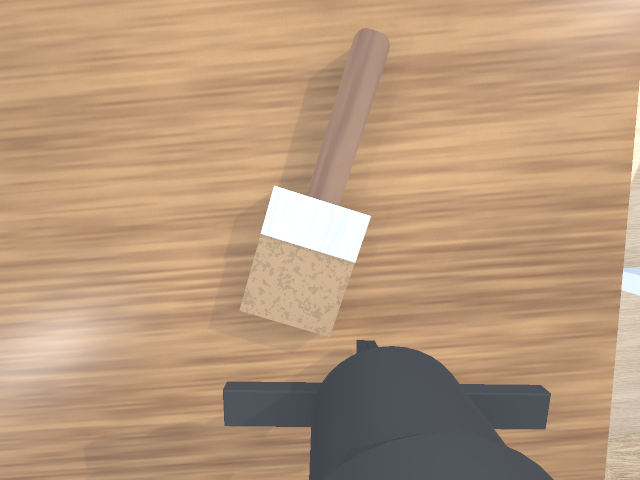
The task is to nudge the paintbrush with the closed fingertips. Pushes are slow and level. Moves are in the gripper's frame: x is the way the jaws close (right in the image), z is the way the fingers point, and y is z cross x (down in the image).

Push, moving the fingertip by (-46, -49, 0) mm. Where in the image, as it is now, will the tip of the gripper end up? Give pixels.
(285, 262)

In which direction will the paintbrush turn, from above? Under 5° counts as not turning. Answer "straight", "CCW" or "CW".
CW
